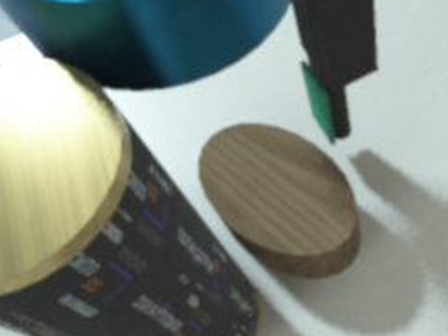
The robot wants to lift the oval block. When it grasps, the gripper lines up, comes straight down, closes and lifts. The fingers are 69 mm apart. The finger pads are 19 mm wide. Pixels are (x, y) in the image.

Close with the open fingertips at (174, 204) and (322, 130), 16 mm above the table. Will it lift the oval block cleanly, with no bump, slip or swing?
Yes.
